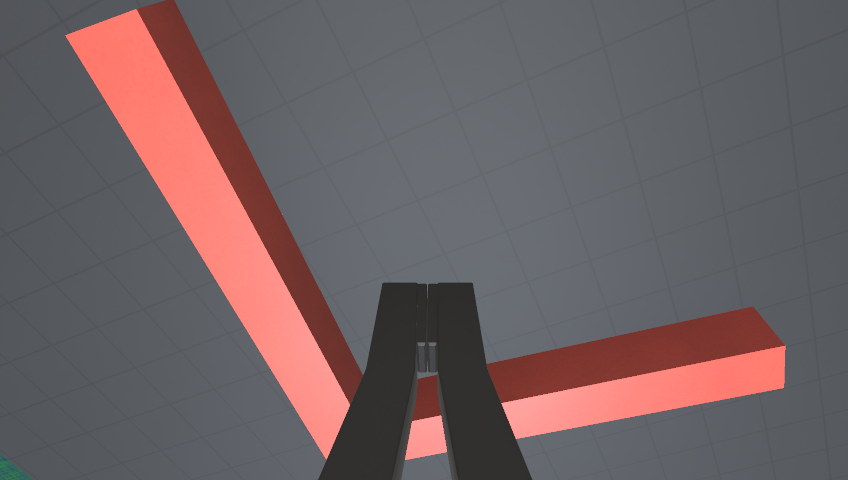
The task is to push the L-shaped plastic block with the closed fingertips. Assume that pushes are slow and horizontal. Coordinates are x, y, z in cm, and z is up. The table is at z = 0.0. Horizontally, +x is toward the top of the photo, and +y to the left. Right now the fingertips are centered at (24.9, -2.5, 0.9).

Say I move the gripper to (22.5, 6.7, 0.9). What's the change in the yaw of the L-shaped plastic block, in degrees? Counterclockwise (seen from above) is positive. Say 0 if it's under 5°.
9

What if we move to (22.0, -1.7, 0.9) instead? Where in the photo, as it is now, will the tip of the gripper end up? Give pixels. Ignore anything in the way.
(397, 380)
